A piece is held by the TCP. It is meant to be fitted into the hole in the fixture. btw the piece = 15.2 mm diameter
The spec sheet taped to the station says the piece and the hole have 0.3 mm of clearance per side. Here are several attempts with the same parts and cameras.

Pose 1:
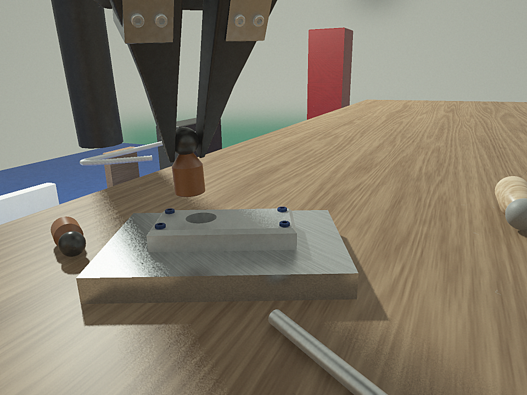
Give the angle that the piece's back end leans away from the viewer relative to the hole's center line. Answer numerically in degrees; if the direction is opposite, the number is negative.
-0.4

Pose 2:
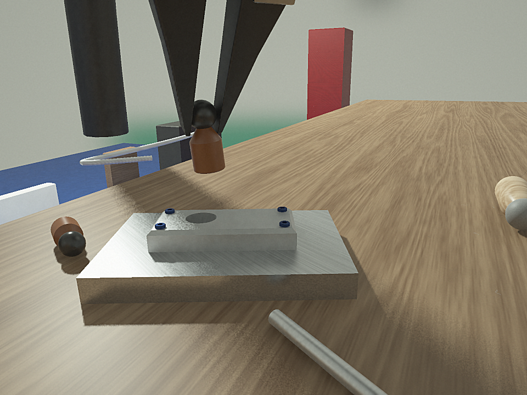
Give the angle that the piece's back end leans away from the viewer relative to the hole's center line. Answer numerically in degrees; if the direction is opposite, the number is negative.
-2.1

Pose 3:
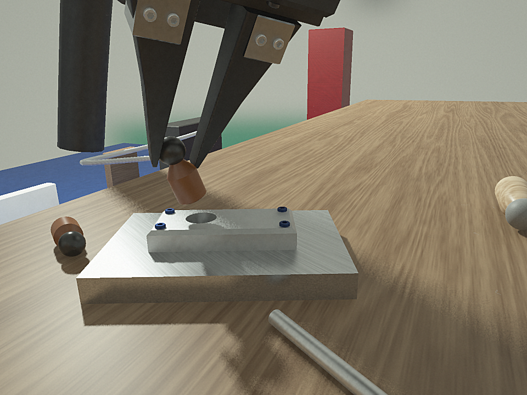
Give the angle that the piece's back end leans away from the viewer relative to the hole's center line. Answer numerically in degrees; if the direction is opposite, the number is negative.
-7.7

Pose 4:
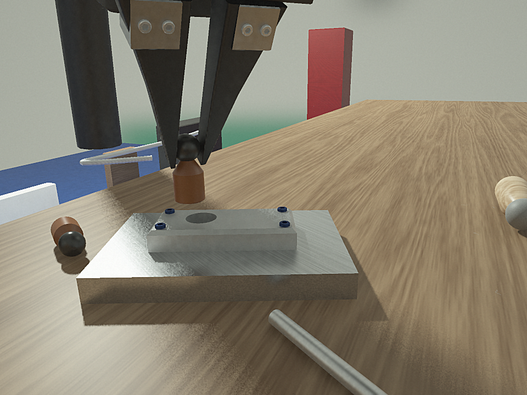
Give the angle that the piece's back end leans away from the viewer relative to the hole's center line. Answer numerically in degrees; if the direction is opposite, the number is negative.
0.0
